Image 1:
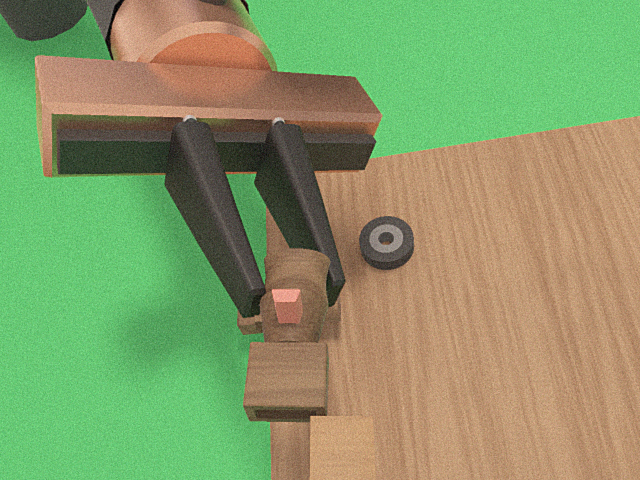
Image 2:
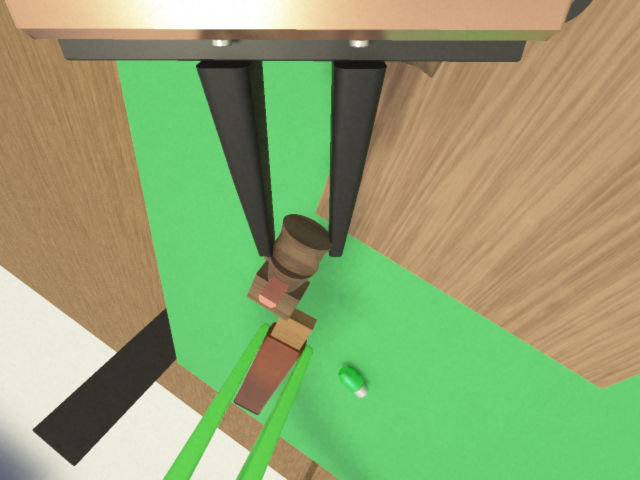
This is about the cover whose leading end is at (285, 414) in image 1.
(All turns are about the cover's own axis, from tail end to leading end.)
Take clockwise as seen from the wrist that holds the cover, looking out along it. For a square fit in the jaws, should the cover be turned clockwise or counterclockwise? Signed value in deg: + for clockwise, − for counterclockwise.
-23
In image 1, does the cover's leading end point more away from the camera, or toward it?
Toward
